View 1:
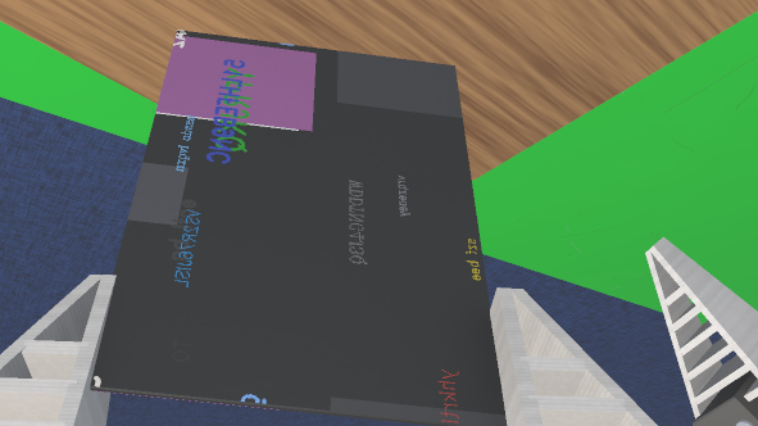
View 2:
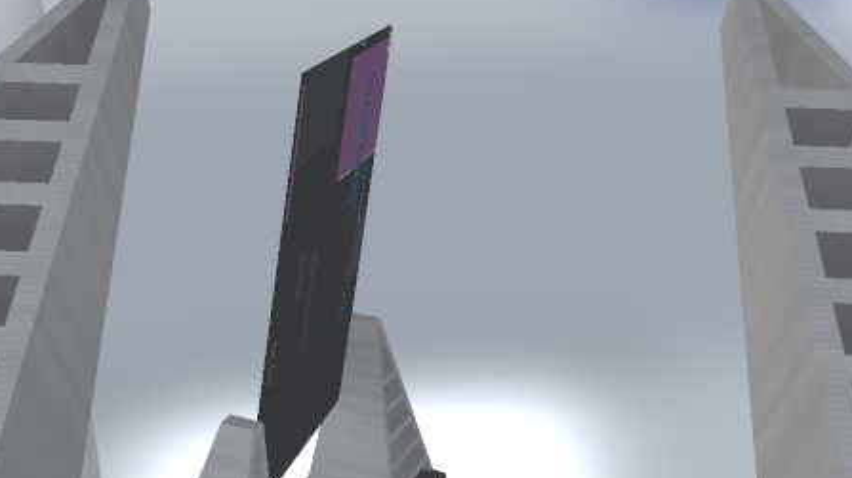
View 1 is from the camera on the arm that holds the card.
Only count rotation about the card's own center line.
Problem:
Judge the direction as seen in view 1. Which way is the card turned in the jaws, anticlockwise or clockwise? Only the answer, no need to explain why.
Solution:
Clockwise

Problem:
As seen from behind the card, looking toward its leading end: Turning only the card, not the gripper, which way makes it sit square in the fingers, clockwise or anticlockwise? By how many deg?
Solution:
Anticlockwise, 6°

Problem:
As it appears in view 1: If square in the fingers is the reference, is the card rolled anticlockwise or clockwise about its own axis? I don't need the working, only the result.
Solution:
Clockwise

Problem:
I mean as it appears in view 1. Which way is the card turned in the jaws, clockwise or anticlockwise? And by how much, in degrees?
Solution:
Clockwise, 6°
